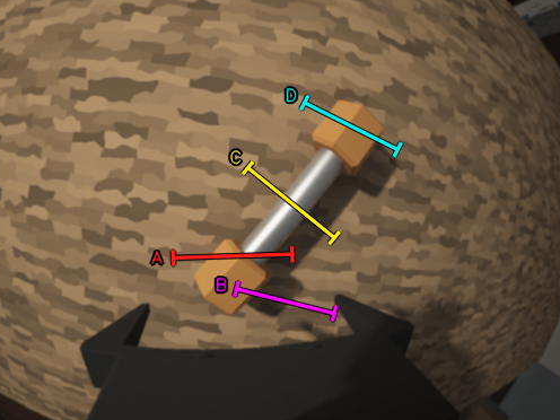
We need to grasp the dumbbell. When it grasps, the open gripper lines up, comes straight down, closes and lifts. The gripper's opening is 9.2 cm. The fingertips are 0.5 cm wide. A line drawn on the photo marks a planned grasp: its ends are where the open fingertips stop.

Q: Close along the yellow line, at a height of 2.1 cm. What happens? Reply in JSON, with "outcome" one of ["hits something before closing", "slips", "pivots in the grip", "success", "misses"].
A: {"outcome": "success"}
